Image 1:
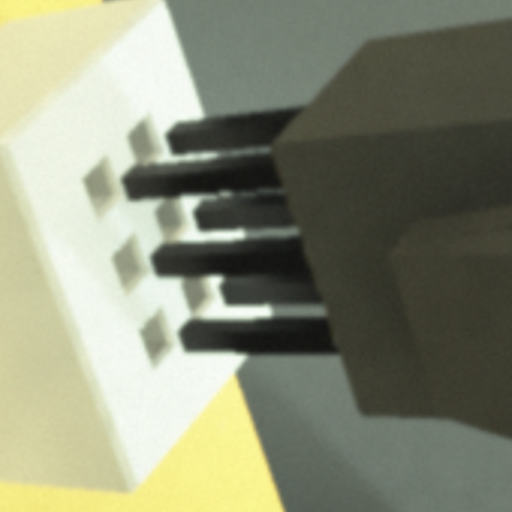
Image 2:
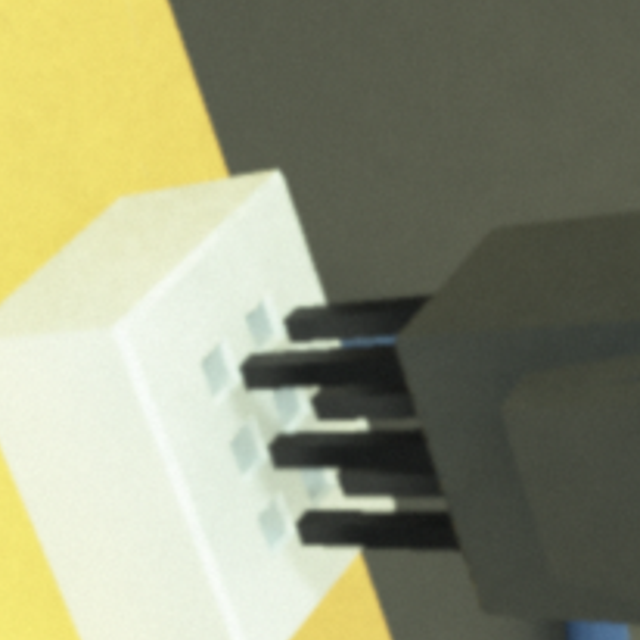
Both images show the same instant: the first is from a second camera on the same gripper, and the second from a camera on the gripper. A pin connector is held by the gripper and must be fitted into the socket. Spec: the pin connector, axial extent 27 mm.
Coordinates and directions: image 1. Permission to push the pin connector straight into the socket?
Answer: Yes. It's lined up and straight, so push it straight in.
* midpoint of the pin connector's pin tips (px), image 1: (179, 237)
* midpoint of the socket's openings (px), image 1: (151, 241)
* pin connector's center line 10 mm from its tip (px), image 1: (372, 227)
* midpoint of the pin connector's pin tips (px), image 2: (298, 426)
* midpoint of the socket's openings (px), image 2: (270, 425)
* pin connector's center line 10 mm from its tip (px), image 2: (497, 421)
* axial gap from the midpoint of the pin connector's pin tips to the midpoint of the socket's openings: 1.6 mm
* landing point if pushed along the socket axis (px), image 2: (270, 427)
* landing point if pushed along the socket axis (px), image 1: (152, 239)
